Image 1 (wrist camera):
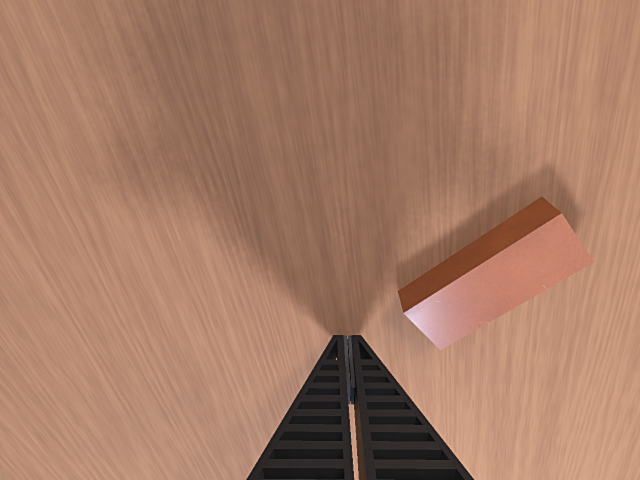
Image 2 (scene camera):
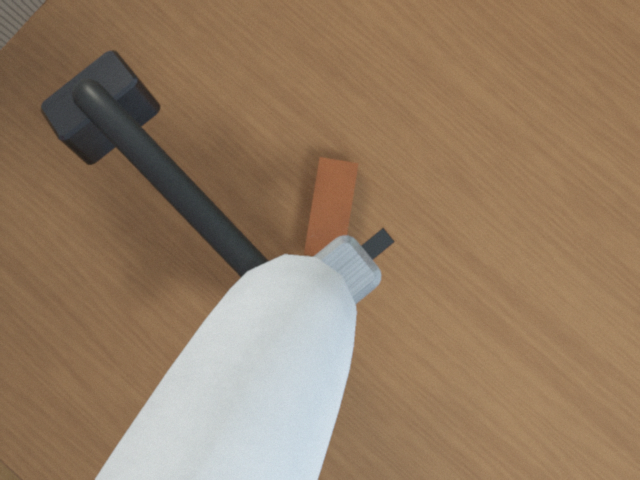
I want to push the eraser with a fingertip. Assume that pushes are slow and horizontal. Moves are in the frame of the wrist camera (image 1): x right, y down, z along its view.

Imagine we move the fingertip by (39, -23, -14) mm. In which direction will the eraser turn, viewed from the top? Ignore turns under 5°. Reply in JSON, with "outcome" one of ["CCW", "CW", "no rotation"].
{"outcome": "no rotation"}
